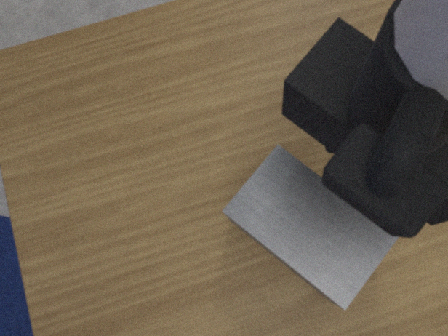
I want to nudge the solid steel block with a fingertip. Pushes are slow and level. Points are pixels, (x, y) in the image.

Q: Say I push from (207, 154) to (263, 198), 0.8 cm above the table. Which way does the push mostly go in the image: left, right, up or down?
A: right

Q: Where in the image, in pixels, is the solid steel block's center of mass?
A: (306, 228)

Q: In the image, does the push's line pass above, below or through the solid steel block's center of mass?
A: Through it

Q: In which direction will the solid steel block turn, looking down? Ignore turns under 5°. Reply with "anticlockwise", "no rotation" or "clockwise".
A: no rotation
